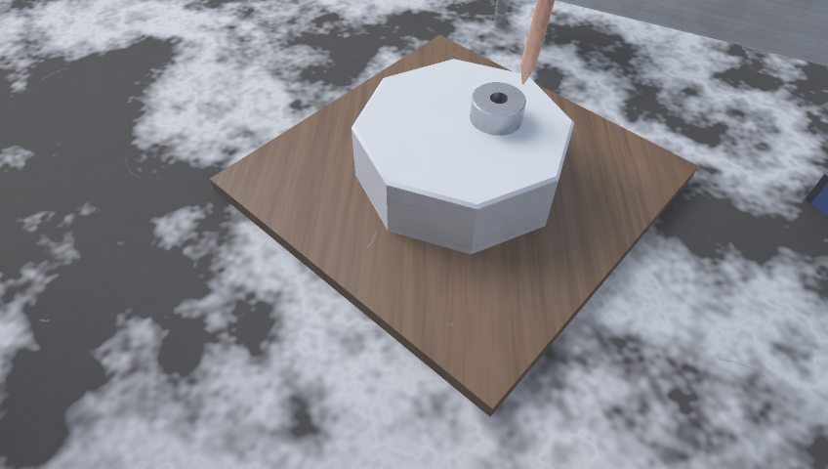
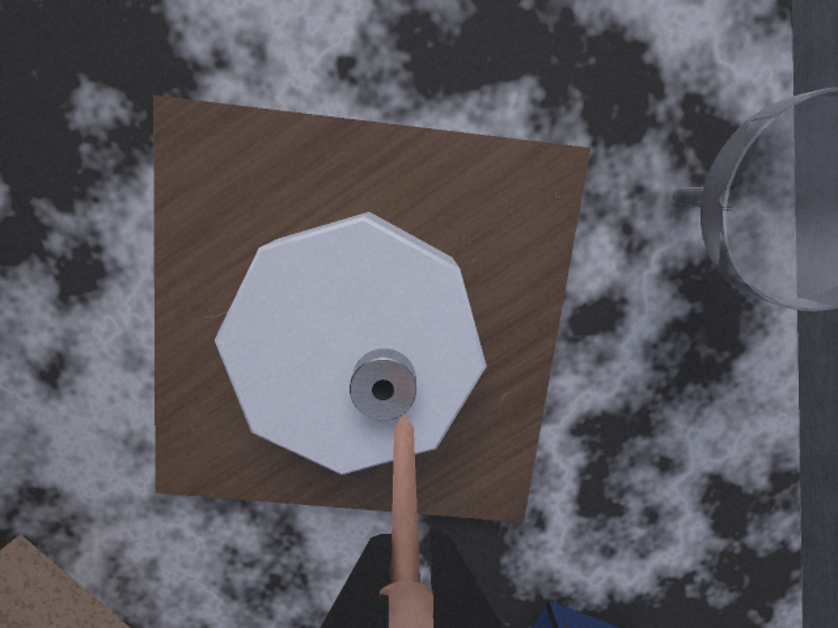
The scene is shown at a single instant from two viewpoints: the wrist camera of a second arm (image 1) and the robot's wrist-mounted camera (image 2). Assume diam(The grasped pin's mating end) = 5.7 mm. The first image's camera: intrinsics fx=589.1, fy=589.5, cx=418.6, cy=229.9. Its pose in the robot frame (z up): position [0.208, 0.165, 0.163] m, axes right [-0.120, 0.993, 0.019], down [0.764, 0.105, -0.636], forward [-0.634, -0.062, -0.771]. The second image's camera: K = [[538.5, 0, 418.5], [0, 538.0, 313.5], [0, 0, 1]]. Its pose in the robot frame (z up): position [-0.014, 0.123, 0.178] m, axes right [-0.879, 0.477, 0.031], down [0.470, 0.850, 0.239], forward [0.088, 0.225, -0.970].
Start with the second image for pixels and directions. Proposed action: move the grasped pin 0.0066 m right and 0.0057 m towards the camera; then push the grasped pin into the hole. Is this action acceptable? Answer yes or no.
No. That move goes the wrong way. Tilt the grasped pin's back end 4.3° towards the camera, pivoting on its tip. Move the grasped pin 0.0066 m left and 0.0057 m towards the camera. Then slide it straight in.
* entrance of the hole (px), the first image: (499, 98)
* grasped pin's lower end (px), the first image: (523, 83)
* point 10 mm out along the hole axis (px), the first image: (502, 76)
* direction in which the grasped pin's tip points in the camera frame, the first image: [-0.08, 0.60, 0.80]
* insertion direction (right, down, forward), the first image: [-0.02, 0.64, 0.77]
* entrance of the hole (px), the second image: (383, 390)
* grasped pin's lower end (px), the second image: (403, 415)
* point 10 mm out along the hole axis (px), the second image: (381, 403)
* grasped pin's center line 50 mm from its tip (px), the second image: (404, 528)
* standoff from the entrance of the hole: 0.0055 m
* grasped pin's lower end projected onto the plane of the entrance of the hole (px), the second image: (403, 407)
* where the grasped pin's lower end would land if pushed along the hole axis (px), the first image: (520, 95)
